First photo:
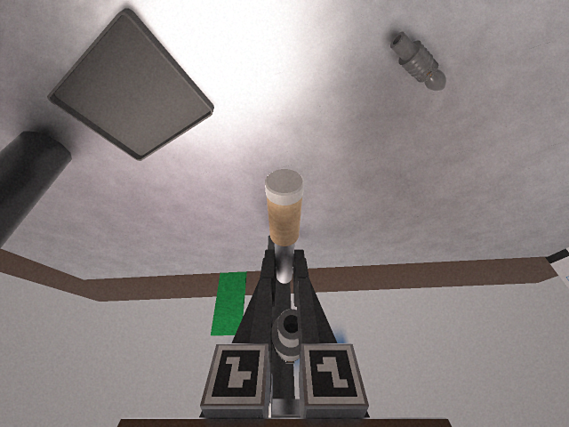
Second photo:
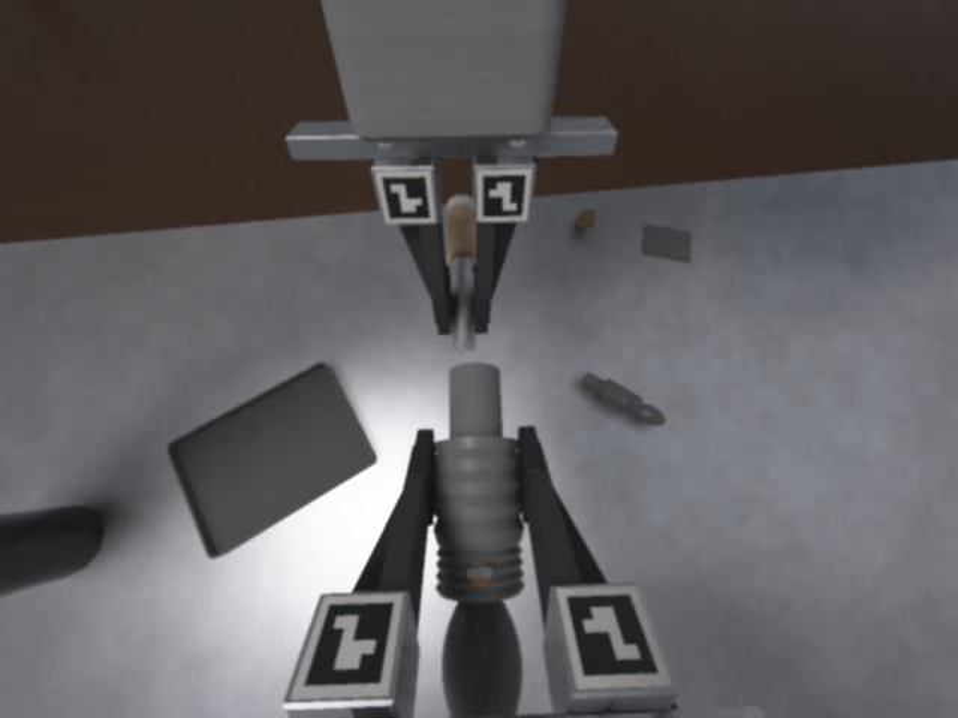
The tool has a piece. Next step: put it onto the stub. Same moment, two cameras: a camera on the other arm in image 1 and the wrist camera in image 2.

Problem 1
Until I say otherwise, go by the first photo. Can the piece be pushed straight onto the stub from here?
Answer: No. Shift the piece 5.4 mm to the left and 21.9 mm away from the viewer. Then slide it straight on.
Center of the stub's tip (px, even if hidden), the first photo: (284, 276)
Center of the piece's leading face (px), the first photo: (291, 323)
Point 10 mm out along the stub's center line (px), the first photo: (284, 283)
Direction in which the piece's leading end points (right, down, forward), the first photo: [0.00, -0.65, -0.76]
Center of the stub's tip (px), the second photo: (463, 351)
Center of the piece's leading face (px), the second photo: (474, 371)
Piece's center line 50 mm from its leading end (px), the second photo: (478, 533)
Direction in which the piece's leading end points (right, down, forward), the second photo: [-0.03, -0.94, 0.35]
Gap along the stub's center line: 16.3 mm
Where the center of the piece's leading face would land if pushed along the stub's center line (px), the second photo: (473, 327)
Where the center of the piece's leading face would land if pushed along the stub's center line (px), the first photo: (292, 315)

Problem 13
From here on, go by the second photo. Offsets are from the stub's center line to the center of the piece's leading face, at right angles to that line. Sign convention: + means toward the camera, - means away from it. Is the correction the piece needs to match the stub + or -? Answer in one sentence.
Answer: The correction is -.

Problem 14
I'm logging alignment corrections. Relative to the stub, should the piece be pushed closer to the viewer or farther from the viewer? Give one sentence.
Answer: It should be pushed farther from the viewer.
